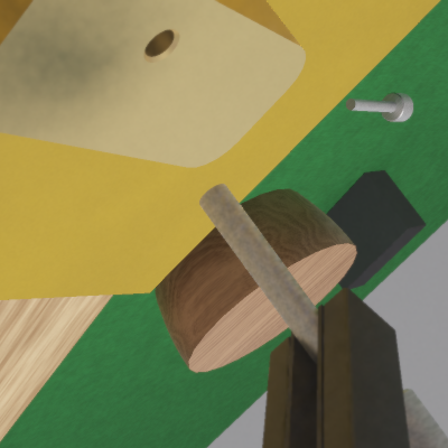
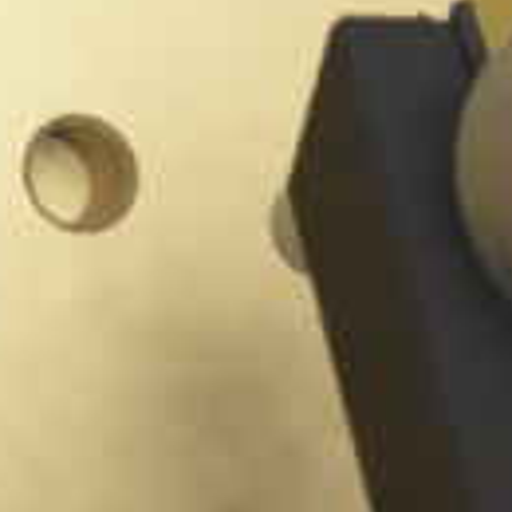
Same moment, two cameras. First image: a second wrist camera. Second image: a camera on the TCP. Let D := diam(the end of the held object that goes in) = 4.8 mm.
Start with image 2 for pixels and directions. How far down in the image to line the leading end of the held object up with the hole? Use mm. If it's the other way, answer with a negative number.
-3.7
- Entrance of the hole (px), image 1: (161, 46)
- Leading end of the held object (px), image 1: (212, 194)
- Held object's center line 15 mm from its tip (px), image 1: (271, 274)
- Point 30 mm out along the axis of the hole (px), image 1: (276, 200)
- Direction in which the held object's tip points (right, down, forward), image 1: [-0.58, -0.81, 0.12]
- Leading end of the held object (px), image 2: (319, 227)
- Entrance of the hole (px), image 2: (80, 173)
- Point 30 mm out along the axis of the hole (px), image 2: (216, 138)
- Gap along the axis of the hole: 23.8 mm
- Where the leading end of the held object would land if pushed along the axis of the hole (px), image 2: (197, 243)
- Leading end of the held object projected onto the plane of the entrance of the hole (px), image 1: (123, 72)
